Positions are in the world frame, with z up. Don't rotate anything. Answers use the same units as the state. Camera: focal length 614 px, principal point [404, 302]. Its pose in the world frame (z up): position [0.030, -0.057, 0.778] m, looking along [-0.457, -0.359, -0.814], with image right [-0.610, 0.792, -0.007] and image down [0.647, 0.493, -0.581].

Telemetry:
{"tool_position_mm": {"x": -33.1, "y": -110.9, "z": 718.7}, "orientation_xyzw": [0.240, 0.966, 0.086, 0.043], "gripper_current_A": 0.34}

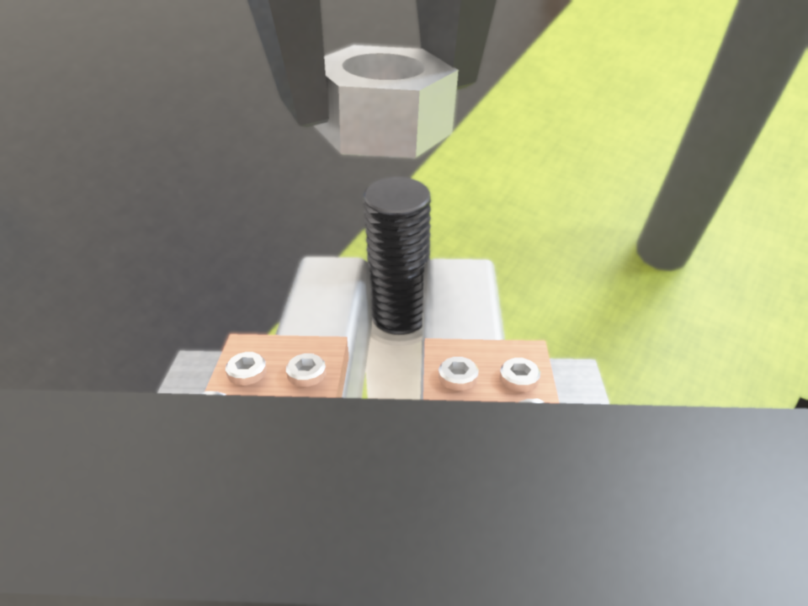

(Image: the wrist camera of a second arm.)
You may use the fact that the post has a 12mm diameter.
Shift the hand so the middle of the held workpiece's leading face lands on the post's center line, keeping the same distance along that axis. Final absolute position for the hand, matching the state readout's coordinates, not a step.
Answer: {"x": -34.2, "y": -109.1, "z": 718.8}
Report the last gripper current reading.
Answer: 0.34 A
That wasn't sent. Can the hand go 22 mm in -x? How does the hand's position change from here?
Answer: {"x": -22.0, "y": 0.0, "z": 0.0}
